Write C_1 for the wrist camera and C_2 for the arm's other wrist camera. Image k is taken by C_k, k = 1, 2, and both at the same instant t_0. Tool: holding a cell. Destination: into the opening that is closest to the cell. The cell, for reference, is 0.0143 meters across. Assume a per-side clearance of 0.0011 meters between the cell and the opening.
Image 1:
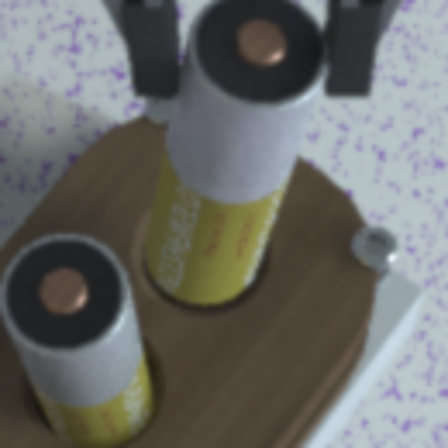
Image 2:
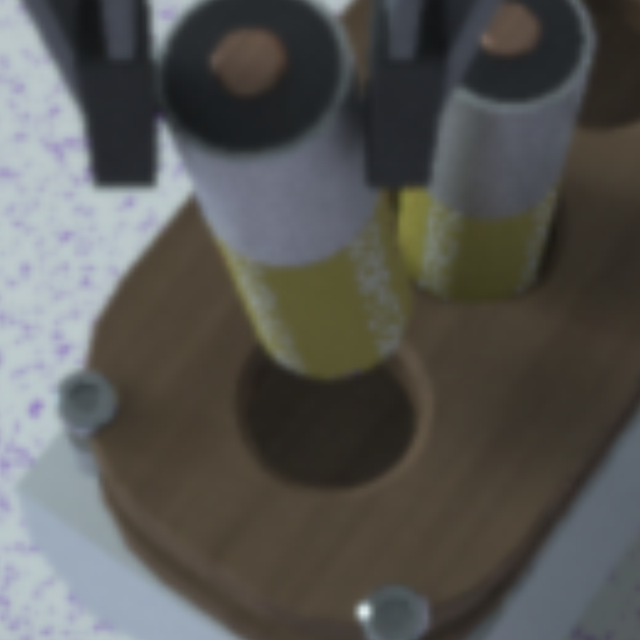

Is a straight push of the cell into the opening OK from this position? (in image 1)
No. Swing the cell's rear end 8 deg to the left and 3 deg toward the viewer, pivoting on its tip. Shift the cell 4.9 mm away from the viewer. Then push it straight in.
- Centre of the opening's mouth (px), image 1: [201, 251]
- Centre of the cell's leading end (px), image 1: [201, 252]
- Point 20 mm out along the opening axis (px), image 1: [196, 193]
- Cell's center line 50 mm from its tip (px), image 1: [259, 46]
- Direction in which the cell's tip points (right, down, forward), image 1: [-0.14, 0.50, 0.86]
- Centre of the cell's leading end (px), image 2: [332, 303]
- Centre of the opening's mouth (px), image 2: [333, 403]
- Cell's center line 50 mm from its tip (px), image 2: [251, 67]
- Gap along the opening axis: 12.5 mm
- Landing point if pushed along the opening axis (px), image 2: [328, 355]
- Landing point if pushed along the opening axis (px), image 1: [203, 285]
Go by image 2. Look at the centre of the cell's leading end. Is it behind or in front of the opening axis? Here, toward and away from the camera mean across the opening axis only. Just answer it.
Behind
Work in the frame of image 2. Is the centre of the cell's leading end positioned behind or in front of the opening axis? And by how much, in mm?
Behind, 4.8 mm
